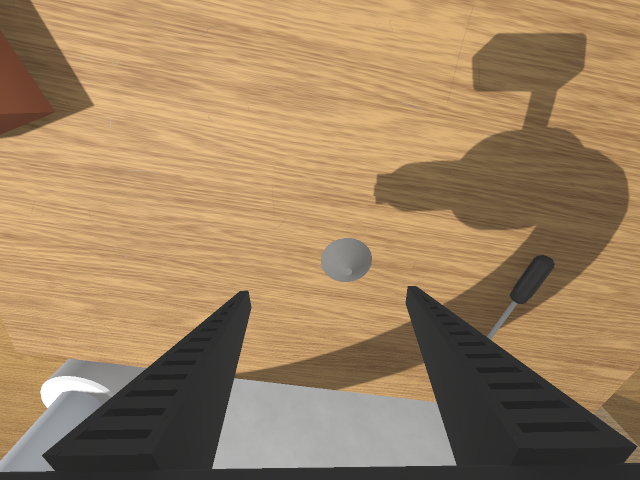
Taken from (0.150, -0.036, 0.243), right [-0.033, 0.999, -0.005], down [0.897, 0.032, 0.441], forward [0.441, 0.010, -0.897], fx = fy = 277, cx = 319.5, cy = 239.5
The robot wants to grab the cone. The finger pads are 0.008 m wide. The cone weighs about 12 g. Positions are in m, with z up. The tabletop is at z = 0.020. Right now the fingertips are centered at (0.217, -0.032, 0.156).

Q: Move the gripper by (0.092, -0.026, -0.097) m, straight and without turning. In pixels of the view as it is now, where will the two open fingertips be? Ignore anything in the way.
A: (254, 312) and (325, 311)

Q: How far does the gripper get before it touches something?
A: All the way
